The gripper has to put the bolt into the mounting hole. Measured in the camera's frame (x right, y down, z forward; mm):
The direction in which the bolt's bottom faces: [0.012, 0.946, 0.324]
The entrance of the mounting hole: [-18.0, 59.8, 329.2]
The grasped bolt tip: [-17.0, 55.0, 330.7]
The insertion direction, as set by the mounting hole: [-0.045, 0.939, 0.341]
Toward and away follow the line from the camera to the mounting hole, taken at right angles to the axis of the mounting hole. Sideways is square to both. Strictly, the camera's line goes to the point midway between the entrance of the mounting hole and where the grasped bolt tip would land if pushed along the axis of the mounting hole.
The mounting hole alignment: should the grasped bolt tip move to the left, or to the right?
Left

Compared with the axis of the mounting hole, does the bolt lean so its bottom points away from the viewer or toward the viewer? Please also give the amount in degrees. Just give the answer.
Toward, 1 deg

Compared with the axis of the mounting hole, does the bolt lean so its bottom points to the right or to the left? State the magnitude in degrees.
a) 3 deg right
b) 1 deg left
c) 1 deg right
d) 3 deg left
a
